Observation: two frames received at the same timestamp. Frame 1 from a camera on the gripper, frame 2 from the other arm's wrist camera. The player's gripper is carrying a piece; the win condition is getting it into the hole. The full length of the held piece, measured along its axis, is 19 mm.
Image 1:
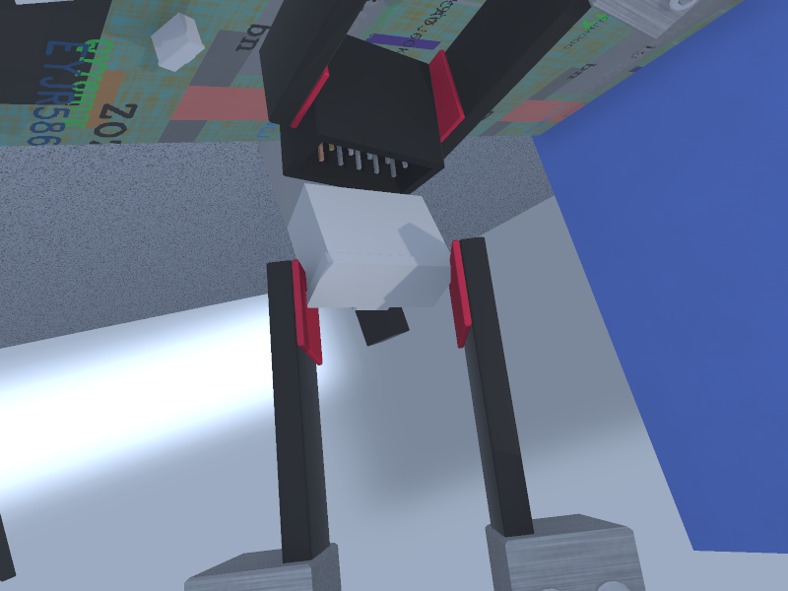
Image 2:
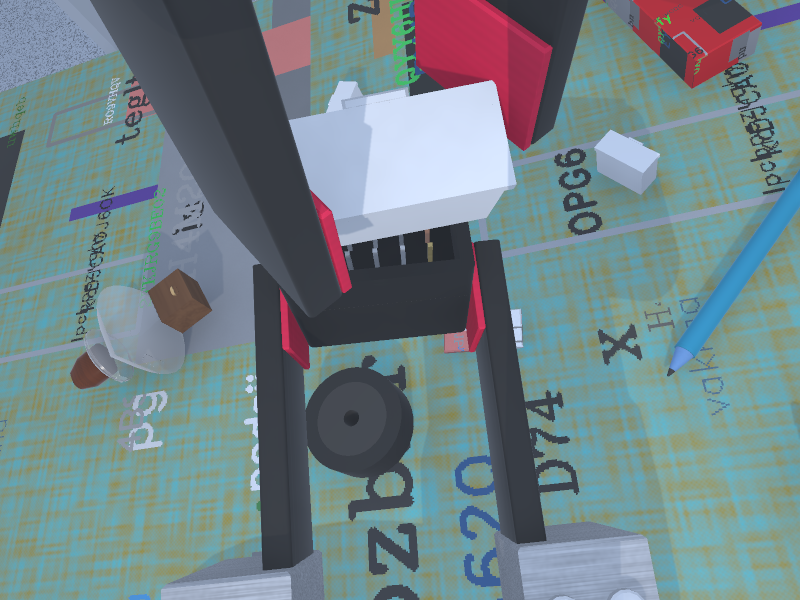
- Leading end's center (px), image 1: [355, 210]
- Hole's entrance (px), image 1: [365, 170]
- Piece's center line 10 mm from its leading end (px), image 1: [370, 249]
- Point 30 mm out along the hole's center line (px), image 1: [381, 317]
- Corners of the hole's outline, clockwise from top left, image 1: [322, 142], [433, 168], [400, 193], [294, 172]
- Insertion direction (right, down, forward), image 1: [-0.11, -0.95, 0.29]
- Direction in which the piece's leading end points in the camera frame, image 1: [-0.31, -0.77, 0.55]
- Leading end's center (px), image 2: [391, 196]
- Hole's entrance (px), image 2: [372, 233]
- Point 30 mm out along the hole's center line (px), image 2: [348, 84]
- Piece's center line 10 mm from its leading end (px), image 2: [389, 176]
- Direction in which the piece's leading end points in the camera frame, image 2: [0.01, 0.06, 1.00]
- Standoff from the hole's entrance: 9.3 mm
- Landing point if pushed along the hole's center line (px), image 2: [395, 232]
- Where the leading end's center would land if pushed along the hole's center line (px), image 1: [350, 166]
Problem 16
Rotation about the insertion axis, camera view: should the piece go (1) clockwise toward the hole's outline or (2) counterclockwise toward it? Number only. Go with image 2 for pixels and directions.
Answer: 1
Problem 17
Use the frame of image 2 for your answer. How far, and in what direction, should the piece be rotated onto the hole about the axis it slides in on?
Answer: 5 degrees clockwise
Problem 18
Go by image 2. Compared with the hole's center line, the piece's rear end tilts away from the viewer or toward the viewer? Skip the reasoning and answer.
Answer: Toward
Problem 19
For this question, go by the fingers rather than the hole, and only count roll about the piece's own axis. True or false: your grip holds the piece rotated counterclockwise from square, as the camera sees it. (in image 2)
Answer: False
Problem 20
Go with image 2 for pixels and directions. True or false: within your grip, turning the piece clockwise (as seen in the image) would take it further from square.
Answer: True
